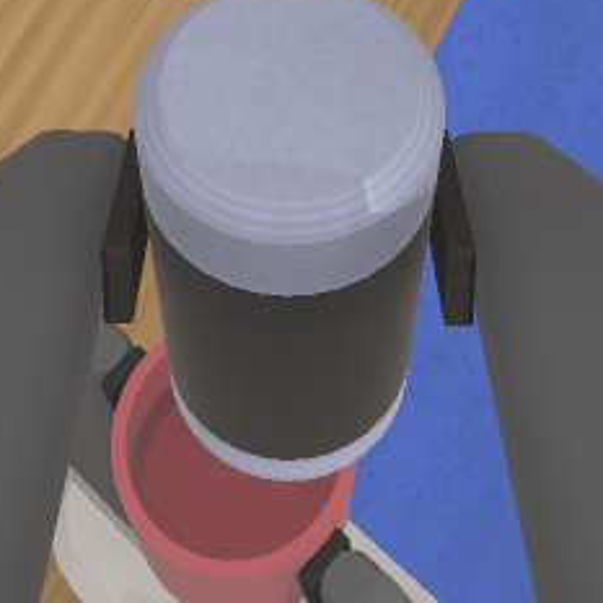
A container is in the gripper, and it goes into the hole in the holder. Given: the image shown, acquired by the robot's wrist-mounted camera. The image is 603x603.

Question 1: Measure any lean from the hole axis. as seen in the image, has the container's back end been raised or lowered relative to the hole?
it's been raised.
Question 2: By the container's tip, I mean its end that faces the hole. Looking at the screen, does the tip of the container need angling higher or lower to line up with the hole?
Higher
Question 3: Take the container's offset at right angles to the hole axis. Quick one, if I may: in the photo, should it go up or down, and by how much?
Down, 0.9 mm
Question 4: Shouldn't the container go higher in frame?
No
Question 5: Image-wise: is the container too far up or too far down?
Too far up
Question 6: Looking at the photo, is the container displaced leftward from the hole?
No
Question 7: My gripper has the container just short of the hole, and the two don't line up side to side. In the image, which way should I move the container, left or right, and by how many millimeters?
Left, 5.7 mm
